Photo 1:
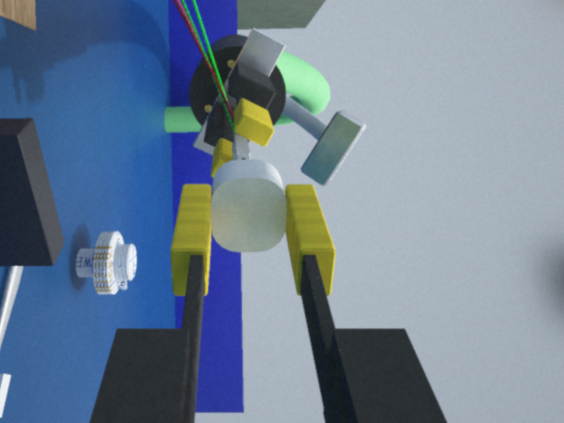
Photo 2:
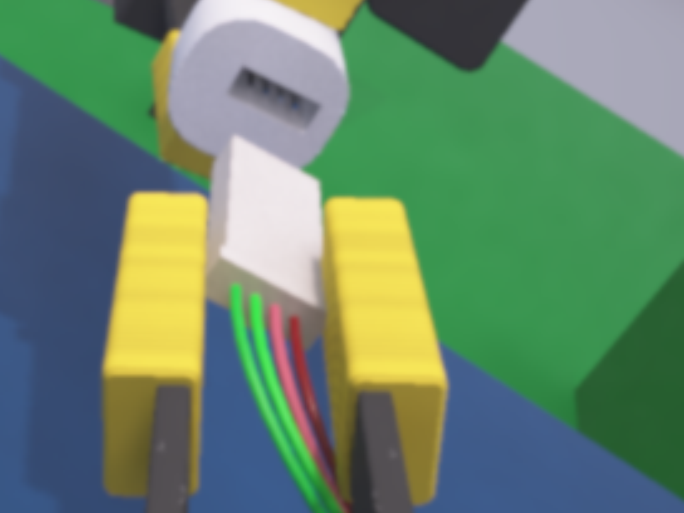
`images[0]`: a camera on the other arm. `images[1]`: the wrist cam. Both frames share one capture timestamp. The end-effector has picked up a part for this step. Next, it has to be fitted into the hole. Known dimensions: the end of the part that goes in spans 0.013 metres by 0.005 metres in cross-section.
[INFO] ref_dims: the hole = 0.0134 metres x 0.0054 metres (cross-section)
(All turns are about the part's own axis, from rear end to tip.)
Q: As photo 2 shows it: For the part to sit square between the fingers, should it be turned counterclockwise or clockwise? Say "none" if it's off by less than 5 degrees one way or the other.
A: counterclockwise

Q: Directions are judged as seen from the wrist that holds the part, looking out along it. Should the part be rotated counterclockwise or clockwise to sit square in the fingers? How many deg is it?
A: 30 degrees counterclockwise
